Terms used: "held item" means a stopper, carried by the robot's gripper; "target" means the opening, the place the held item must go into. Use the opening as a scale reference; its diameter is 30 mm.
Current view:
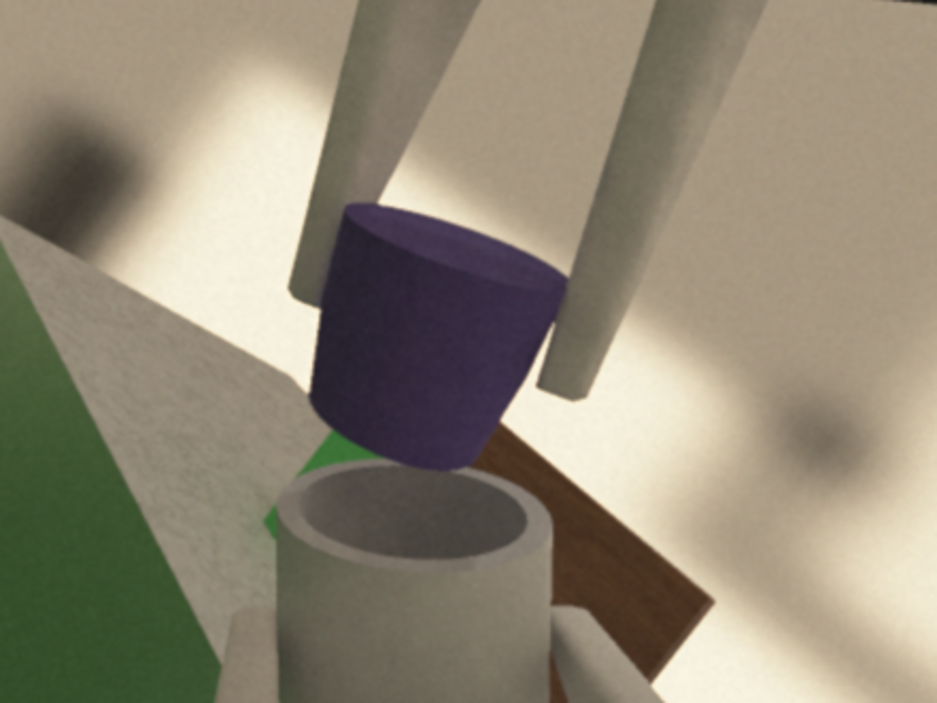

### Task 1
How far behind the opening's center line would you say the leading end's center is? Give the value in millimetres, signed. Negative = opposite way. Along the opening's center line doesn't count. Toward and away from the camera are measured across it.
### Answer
6.1
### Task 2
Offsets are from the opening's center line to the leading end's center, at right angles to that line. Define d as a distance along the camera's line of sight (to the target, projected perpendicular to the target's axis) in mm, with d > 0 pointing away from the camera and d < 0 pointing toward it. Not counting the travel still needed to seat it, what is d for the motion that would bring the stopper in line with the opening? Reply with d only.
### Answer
-6.1
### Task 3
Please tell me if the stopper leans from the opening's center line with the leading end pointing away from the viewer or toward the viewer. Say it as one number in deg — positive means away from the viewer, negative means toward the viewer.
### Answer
7
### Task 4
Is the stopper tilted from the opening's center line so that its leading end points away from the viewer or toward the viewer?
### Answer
away
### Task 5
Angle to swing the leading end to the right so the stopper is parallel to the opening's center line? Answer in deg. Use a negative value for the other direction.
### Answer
18
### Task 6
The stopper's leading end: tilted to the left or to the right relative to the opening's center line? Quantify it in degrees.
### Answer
left, 18°
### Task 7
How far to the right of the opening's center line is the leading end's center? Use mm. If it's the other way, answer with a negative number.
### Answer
-2.6
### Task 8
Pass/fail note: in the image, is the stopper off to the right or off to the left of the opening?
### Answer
Off to the left
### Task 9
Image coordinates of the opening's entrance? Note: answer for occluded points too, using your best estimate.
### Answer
(410, 506)
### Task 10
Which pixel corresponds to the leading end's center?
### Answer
(392, 419)
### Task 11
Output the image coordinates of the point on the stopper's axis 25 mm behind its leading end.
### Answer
(450, 255)
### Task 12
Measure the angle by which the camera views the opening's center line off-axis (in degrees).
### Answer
67°
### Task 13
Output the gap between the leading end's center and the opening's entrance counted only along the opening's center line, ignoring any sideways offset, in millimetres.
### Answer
9.8 mm
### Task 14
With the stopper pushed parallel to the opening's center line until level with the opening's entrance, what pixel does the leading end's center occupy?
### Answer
(391, 487)
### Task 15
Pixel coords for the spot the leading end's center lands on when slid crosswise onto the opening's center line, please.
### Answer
(411, 434)
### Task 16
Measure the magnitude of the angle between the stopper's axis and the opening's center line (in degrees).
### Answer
19°
